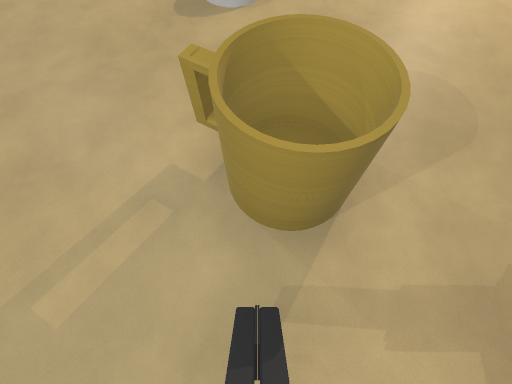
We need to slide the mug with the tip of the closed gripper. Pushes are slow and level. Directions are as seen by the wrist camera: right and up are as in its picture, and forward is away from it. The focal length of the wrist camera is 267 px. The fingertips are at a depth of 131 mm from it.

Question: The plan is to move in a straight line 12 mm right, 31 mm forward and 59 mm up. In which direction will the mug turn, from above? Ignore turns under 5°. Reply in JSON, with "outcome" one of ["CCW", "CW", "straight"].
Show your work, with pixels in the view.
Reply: The push goes from (257, 320) to (276, 198).
In the view, it goes mostly up.
The center of mass is at (285, 138). Projected to the push's height, it's at (282, 157).
The push's line passes through the center of mass.
Pushing up, through the center of mass, slides it with almost no turn.
Answer: {"outcome": "straight"}

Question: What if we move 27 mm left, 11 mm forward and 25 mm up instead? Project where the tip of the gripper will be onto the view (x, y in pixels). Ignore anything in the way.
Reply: (207, 262)
